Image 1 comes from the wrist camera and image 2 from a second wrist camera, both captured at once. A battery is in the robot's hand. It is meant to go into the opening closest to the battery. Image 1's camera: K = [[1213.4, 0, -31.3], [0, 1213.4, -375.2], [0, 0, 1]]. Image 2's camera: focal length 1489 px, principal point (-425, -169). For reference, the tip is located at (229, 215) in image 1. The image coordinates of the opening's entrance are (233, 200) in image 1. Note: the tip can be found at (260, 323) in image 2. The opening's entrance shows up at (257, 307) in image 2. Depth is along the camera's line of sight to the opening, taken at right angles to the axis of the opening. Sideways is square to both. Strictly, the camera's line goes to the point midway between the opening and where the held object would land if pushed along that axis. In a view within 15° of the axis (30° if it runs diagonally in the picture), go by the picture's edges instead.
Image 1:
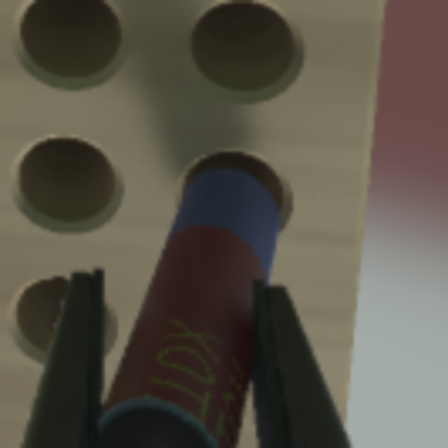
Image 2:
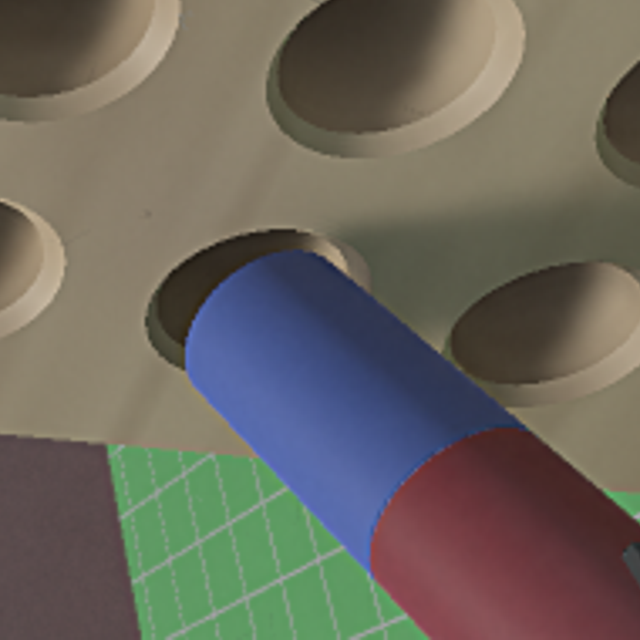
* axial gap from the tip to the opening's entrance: 1.7 mm
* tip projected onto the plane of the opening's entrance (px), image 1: (228, 205)

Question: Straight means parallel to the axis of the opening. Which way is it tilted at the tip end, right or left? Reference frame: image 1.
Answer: right
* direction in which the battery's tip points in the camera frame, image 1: [0.33, 0.02, 0.94]
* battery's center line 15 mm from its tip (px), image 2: (473, 526)
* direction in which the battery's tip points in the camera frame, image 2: [-0.27, -0.35, 0.90]
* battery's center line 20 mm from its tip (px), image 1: (203, 309)
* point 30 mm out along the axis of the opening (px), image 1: (263, 439)
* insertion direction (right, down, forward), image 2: [0.00, -0.53, 0.85]
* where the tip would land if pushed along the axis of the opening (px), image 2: (249, 300)

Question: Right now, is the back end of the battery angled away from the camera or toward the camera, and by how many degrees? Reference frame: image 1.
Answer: Toward the camera, 16 degrees

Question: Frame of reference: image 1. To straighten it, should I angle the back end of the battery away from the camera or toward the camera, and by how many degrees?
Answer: Away from the camera, 16 degrees

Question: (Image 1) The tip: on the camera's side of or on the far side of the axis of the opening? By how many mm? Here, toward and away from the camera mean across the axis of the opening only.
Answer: 0.6 mm to the far side

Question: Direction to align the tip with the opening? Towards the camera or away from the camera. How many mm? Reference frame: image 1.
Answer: 0.6 mm towards
